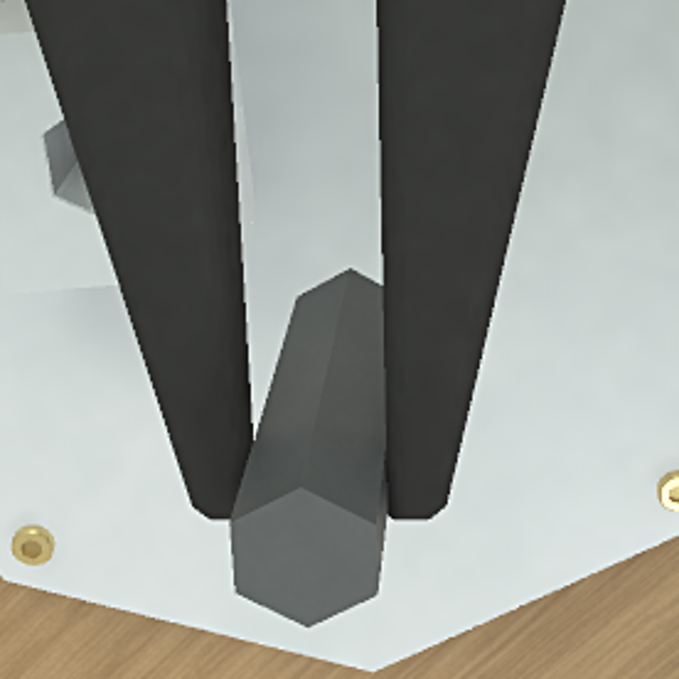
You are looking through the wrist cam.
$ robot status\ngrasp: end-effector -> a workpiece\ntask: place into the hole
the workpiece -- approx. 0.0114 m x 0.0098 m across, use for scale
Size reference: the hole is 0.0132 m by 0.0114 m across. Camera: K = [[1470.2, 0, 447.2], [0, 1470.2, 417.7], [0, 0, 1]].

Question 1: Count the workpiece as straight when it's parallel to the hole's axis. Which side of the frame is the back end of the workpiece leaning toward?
Left

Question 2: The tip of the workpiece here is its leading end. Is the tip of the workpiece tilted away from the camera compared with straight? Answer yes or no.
no

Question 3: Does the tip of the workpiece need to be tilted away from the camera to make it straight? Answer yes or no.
yes

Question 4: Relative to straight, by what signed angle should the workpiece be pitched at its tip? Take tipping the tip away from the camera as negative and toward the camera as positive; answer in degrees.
-4°

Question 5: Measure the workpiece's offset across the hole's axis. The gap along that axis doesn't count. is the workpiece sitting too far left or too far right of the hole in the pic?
too far right

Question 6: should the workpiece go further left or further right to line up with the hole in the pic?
further left

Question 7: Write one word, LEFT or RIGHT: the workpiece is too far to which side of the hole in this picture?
RIGHT

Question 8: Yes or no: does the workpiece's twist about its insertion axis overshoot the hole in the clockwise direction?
Yes
